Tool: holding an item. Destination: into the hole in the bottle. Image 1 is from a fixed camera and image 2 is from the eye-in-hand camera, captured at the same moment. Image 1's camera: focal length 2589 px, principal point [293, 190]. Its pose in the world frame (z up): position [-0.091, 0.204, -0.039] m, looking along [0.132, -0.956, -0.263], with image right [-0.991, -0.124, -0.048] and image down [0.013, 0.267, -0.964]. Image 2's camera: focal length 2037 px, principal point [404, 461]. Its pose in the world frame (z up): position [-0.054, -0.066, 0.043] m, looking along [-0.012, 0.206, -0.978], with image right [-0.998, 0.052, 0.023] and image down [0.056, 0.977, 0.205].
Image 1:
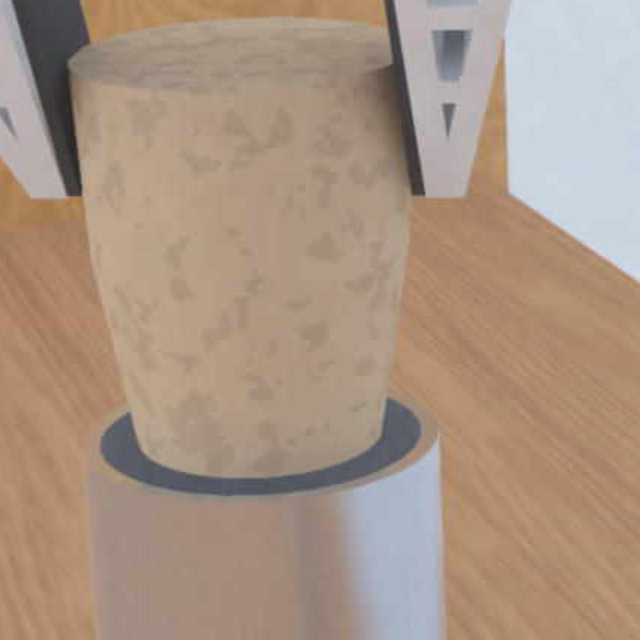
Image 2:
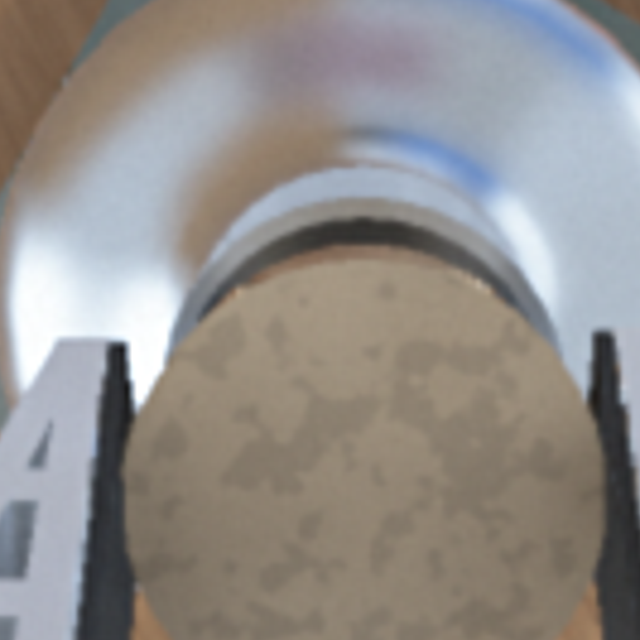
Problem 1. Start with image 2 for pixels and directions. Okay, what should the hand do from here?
It's lined up and straight, so guide it straight in.
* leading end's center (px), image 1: [260, 432]
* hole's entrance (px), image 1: [260, 434]
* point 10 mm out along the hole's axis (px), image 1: [255, 339]
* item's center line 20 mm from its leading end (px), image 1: [249, 239]
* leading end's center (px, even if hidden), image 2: [362, 401]
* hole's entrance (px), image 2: [363, 402]
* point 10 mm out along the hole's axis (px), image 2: [363, 424]
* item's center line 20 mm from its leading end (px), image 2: [363, 447]
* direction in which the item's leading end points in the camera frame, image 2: [-0.02, -0.20, 0.98]
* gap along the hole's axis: 0 mm
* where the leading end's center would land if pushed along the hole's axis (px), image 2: [362, 401]
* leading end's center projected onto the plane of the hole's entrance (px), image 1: [260, 434]
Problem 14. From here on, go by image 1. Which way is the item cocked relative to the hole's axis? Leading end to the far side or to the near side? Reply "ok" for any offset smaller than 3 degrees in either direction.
ok
